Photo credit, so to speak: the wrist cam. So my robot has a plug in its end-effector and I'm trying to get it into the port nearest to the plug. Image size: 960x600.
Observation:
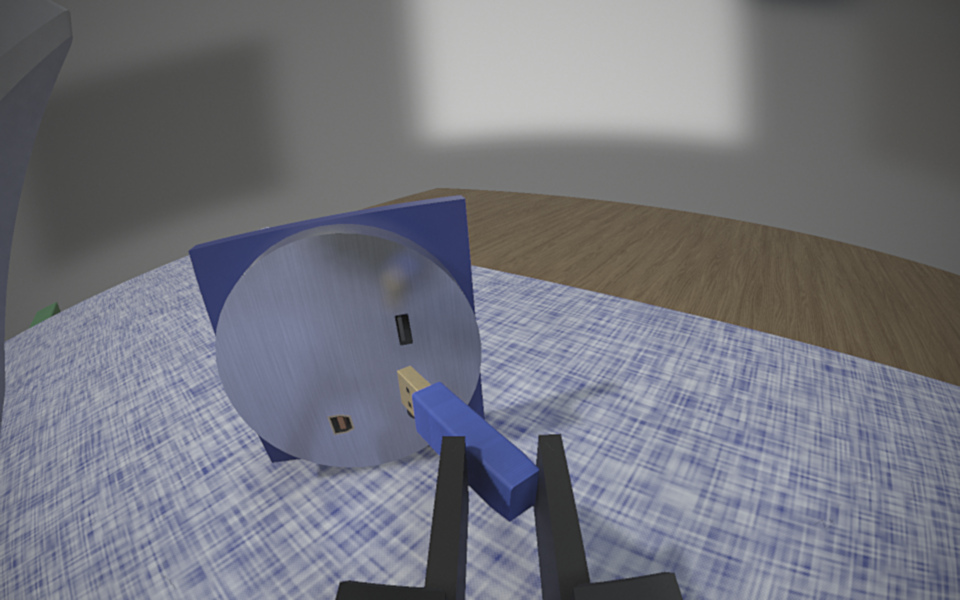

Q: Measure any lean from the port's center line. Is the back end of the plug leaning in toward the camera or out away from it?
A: away

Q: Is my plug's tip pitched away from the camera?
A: No.

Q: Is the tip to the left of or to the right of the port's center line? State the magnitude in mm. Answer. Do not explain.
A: left, 2.8 mm

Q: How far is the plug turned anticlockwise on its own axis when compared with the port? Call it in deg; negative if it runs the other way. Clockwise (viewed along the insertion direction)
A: -3

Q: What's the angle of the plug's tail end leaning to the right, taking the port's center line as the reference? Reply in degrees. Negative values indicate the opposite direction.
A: 23

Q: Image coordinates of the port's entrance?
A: (404, 329)

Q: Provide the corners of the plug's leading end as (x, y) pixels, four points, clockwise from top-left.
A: (396, 370), (410, 364), (414, 397), (401, 403)

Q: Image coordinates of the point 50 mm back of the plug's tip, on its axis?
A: (524, 496)

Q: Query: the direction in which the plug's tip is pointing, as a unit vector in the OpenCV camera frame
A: [-0.61, -0.35, 0.70]

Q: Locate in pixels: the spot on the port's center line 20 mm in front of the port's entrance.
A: (410, 358)

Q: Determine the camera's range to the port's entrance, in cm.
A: 14.9 cm

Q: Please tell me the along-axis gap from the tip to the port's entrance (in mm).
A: 34.0 mm

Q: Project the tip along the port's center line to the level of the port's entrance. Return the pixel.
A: (396, 331)

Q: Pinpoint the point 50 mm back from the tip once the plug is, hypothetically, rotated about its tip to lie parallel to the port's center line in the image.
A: (436, 525)
